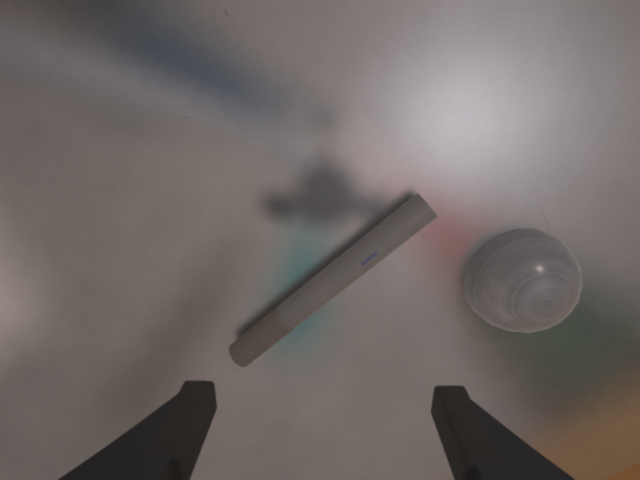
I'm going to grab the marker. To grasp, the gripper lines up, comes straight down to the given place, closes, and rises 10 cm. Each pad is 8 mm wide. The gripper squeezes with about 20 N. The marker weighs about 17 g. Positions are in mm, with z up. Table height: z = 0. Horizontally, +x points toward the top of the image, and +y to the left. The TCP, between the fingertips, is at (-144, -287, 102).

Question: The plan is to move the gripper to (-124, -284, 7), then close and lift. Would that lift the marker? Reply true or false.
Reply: false

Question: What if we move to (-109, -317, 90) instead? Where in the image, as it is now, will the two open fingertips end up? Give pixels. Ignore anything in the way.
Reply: (318, 272) and (537, 275)
